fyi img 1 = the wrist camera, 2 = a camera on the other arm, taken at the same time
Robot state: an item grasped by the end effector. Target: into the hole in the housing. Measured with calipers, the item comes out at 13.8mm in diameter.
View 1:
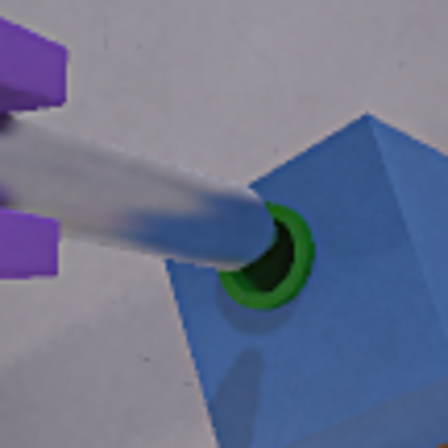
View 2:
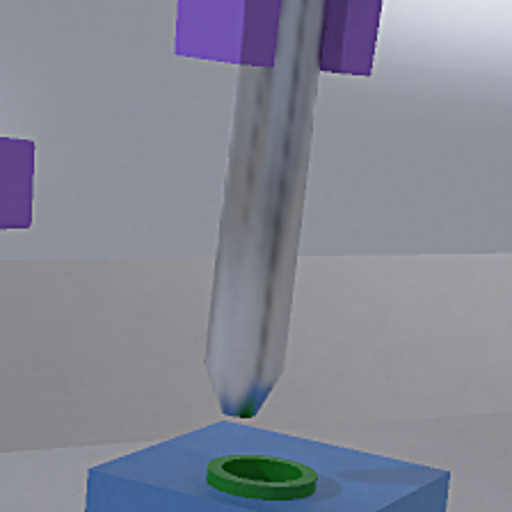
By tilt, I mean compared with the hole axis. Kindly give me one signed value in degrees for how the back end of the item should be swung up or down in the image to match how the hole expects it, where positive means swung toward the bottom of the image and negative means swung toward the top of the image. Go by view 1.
-2°
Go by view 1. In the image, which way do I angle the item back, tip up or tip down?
Tip down
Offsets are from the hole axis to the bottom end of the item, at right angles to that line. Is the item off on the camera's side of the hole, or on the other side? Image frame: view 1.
the camera's side
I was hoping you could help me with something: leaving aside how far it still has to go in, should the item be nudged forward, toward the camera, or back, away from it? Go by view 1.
back
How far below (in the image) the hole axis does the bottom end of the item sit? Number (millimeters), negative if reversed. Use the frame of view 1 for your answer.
-3.4
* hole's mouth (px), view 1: (260, 255)
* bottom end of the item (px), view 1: (261, 235)
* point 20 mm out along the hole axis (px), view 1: (192, 236)
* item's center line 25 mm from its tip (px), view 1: (168, 212)
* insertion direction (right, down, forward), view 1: [0.62, 0.04, 0.78]
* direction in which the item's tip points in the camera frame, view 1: [0.62, 0.01, 0.78]
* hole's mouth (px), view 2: (262, 470)
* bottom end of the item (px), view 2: (238, 413)
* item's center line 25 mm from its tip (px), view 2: (255, 270)
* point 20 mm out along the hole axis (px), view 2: (273, 356)
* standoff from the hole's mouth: 8.7 mm
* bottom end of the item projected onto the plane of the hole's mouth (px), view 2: (233, 462)
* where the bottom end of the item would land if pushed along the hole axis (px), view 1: (289, 243)
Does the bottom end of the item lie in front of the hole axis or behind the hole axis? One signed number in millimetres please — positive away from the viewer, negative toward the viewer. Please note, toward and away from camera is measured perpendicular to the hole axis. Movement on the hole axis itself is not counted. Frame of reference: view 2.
3.3
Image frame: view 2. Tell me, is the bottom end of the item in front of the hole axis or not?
no
